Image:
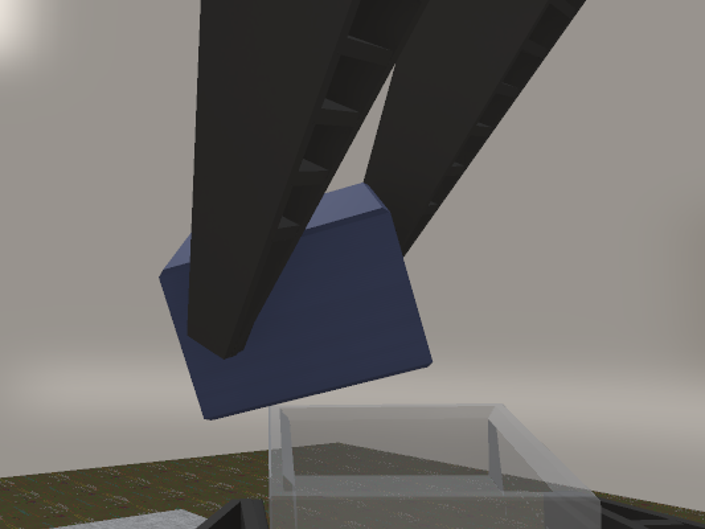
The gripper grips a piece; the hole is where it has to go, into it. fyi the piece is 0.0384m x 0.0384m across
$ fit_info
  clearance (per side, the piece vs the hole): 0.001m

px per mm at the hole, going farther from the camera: 1.9

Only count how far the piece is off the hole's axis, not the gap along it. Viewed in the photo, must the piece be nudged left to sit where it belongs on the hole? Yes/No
No

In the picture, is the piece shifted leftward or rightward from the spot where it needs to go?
It's shifted leftward.

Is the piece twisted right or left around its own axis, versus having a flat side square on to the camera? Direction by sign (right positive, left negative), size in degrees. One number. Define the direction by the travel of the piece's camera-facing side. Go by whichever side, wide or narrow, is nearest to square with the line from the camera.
-4

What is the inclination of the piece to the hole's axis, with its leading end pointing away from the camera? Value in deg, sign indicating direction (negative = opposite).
+6
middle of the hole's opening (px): (403, 442)

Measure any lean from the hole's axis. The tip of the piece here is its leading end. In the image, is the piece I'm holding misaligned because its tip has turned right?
Yes

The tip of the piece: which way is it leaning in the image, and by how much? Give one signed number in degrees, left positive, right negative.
-14°
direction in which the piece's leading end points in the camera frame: [0.30, 0.95, 0.10]
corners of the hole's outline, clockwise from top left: (289, 410), (487, 408), (559, 486), (295, 486)

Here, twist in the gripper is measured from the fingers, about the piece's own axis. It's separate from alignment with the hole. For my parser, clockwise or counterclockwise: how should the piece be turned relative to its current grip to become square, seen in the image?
clockwise

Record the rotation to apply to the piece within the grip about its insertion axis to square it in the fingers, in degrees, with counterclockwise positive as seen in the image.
-26°
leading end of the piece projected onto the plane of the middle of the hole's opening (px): (316, 437)
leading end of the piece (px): (314, 358)

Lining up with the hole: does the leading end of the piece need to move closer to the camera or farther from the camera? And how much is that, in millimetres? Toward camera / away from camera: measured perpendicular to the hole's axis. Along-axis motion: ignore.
1.7 mm closer

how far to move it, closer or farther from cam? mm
closer, 1.7 mm
